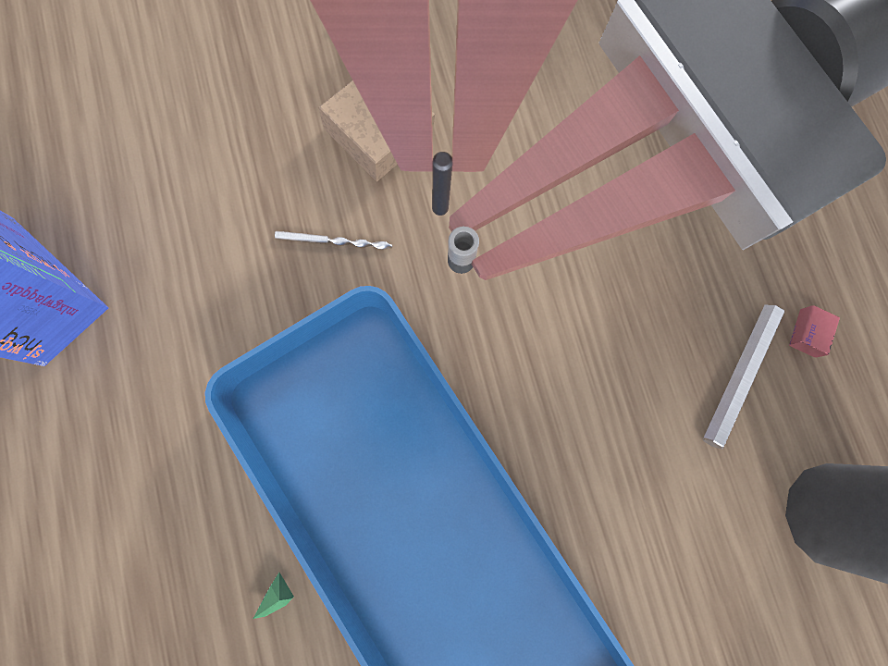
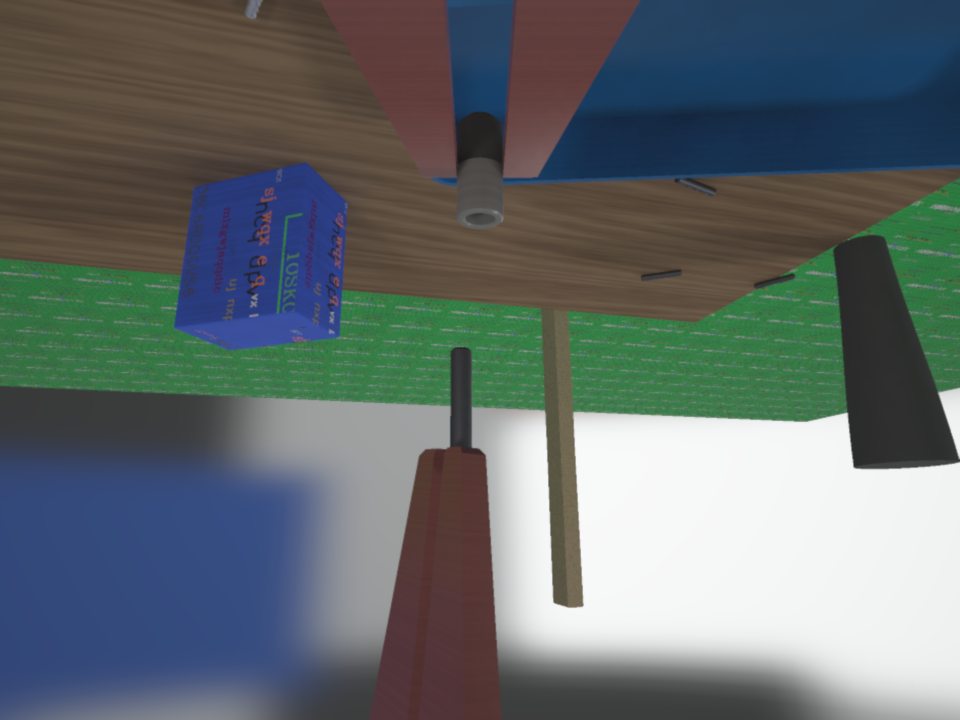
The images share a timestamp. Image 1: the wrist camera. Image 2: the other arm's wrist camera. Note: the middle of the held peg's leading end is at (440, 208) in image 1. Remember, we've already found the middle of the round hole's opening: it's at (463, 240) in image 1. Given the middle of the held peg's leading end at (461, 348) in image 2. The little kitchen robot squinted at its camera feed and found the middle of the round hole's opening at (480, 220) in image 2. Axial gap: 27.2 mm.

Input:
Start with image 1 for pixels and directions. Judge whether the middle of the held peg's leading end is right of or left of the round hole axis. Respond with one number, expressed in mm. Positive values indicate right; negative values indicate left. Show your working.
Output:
Leading end at (440, 208), round hole at (463, 240)
Gap along the axis ≈ 27.2 mm
Pushed straight in, it lands at (440, 240)
Its miss has a component of 23.5 px left
Scale that way ≈ 3.04 px/mm
Offset = 23.5 / 3.04 = 7.7 mm
Answer: -7.7

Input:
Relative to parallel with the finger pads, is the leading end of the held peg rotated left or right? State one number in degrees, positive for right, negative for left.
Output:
-1

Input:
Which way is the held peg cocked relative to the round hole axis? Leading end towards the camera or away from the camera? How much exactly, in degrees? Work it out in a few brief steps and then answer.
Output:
If it were straight, the held peg would be seen about 22° from end-on
It's seen about 22° from end-on
Its back end leans 22 - 22 = 0°
Answer: 0°
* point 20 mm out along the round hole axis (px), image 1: (466, 218)
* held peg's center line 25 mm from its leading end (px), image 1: (442, 167)
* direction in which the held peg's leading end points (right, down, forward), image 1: [-0.03, 0.16, 0.99]
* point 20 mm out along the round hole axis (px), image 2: (480, 308)
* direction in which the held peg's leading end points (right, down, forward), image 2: [0.00, -0.98, 0.21]
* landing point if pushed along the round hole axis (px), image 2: (461, 232)

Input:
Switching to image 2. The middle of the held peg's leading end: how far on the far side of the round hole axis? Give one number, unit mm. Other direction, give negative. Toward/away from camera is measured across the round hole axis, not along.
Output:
6.6

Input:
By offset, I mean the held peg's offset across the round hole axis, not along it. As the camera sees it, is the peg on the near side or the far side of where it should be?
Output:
the far side
